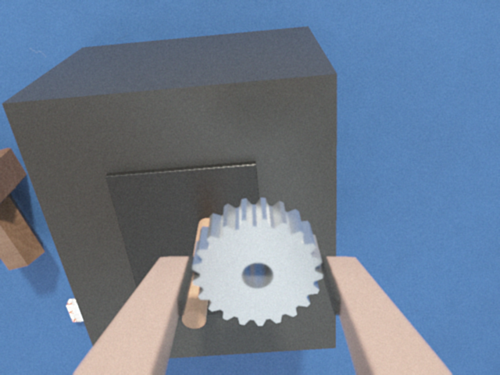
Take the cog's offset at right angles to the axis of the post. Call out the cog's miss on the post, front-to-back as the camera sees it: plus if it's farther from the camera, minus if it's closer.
-29.9 mm

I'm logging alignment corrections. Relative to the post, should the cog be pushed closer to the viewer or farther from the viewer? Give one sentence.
It should be pushed farther from the viewer.

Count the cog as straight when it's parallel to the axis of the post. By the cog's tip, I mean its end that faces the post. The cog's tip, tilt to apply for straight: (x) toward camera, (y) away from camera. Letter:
x

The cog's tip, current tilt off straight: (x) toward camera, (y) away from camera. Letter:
y

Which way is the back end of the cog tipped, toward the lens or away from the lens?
Toward the lens

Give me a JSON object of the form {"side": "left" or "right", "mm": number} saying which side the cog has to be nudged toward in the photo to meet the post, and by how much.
{"side": "left", "mm": 16.1}

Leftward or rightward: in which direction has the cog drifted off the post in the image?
Rightward

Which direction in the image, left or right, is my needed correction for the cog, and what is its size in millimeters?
Left, 16.1 mm
